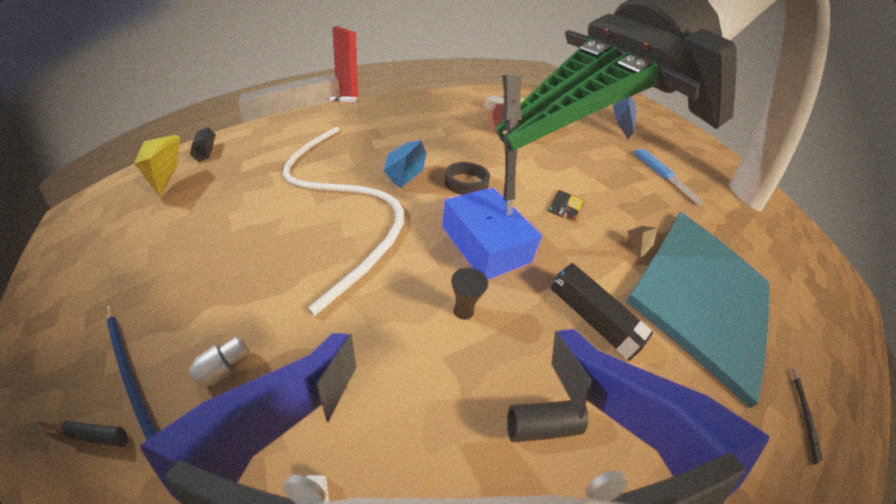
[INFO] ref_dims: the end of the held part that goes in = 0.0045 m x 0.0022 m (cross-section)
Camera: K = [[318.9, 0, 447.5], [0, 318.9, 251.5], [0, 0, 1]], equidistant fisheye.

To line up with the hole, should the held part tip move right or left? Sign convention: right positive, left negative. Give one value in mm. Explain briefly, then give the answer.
Tip at (508, 214), hole at (488, 217)
Gap along the axis ≈ 0.6 mm
Pushed straight in, it lands at (508, 215)
Its miss has a component of 18.3 px right
Scale that way ≈ 1.59 px/mm
Offset = 18.3 / 1.59 = 11.5 mm
=> -11.5
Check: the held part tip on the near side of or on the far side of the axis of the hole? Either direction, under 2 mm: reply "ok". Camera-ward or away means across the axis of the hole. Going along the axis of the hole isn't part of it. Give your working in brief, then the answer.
Tip at (508, 214), hole at (488, 217)
Gap along the axis ≈ 0.6 mm
Pushed straight in, it lands at (508, 215)
Its miss has a component of 7.0 px to the far side
Scale that way ≈ 0.97 px/mm
Offset = 7.0 / 0.97 = 7.2 mm
=> far side
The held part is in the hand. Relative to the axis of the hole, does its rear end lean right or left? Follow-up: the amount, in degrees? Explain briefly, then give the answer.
Tip at (508, 214)
50 mm back along its center line: (511, 135)
If it were straight, that would be at (525, 144)
The difference has a component of 15.2 px left
At about 1.76 px/mm, that's 15.2 / 1.76 = 8.6 mm
Its rear end leans asin(8.6 / 50) = 10° that way, so its tip points right
=> left, 10 deg
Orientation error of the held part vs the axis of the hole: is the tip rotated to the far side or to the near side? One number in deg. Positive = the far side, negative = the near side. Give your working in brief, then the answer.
If it were straight, the held part would be seen about 53° from end-on
It's seen about 70° from end-on
Its rear end leans 70 - 53 = 17° to the far side, so its tip points to the near side
=> -17
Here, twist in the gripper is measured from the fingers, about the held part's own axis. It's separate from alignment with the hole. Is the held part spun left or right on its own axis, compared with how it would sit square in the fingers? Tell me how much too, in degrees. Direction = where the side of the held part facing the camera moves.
Unclear from this view: probably between 37 deg left and 15 deg right. A closer look or another angle would help.
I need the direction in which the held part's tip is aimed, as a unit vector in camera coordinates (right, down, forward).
[0.02, 0.89, 0.45]
